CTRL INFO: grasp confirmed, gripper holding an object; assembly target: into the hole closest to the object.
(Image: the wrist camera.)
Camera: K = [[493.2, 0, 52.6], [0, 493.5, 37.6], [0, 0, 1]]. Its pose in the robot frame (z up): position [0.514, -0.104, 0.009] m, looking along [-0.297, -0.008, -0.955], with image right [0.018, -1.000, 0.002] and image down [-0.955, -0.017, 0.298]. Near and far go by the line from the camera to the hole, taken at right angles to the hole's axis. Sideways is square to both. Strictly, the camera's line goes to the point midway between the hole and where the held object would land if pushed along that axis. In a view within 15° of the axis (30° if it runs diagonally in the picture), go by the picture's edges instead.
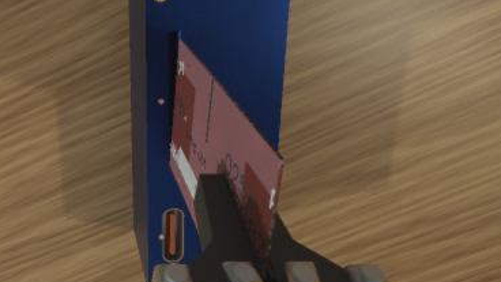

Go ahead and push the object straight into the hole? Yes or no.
No. Roll the object 4° anticlockwise, as seen from its rear end. Then guide it straight in.
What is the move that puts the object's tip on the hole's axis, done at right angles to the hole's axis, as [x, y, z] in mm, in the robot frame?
[0.6, 0.1, 0.0]
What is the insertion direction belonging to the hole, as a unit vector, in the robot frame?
[0.00, 0.00, -1.00]
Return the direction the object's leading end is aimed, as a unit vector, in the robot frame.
[0.00, 0.00, -1.00]
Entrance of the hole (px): [174, 100]
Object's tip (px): [175, 103]
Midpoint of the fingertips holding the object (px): [223, 189]
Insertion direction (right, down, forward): [0.00, -0.30, 0.95]
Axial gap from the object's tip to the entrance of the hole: 1.9 mm
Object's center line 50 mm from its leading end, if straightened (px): [215, 175]
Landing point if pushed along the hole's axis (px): [174, 101]
